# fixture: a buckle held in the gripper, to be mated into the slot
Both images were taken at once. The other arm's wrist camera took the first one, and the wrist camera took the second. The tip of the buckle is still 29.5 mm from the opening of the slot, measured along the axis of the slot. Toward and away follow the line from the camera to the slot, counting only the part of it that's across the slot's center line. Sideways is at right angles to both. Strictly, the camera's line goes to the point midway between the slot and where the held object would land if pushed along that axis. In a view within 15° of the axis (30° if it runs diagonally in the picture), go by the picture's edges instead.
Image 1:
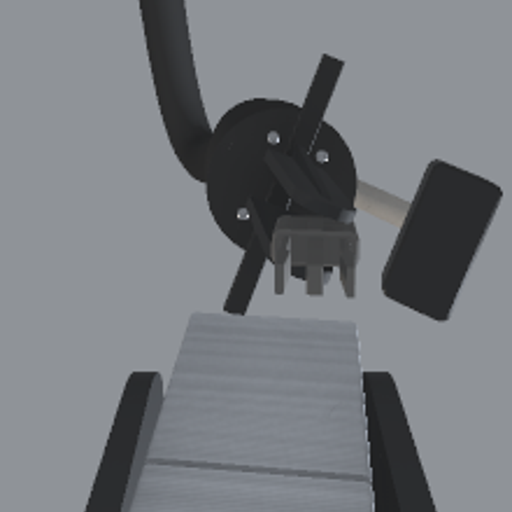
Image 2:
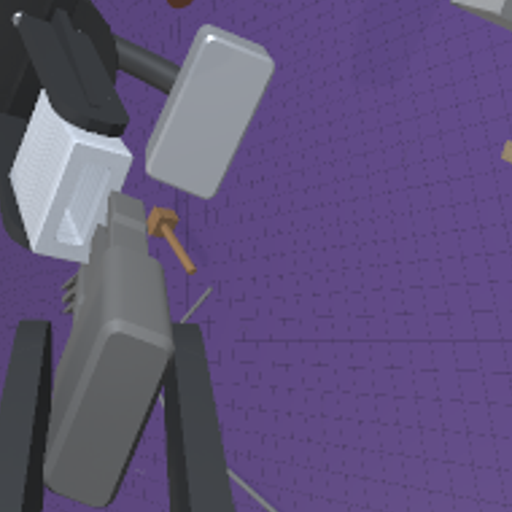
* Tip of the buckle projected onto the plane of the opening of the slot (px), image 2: (76, 171)
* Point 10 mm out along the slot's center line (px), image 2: (93, 226)
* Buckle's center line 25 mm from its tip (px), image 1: (315, 252)
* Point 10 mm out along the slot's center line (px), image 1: (276, 317)

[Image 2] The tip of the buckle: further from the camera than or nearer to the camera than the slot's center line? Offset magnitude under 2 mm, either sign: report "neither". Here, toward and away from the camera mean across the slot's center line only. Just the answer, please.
Nearer
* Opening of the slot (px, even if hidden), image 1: (272, 353)
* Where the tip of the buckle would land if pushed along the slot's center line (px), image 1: (313, 377)

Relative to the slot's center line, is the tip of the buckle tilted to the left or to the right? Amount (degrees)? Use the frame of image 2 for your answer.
12 degrees right
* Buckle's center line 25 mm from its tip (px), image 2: (109, 306)

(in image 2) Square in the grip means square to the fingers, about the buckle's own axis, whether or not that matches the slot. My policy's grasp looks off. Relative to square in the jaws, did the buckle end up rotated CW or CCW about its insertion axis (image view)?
CW

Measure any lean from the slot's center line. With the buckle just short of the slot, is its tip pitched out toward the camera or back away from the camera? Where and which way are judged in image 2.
Back away from the camera
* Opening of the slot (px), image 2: (83, 204)
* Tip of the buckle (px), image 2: (110, 237)
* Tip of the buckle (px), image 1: (314, 281)
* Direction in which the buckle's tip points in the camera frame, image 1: [-0.09, 0.00, -1.00]

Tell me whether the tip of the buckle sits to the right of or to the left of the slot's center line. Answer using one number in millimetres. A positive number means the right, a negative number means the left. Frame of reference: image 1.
7.6

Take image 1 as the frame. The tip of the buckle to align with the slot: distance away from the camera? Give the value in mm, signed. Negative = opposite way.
-4.4

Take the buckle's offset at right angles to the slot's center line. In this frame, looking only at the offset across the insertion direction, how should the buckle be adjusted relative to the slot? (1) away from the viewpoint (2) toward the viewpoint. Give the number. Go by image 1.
2
